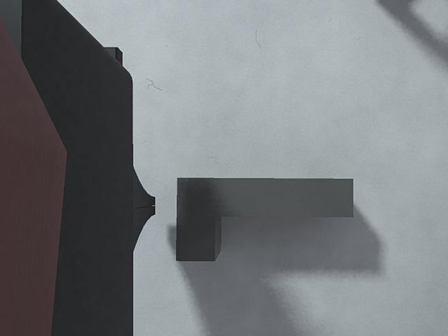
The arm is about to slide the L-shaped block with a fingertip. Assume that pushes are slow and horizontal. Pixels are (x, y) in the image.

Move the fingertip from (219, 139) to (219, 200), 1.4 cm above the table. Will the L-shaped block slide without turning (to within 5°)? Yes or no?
No
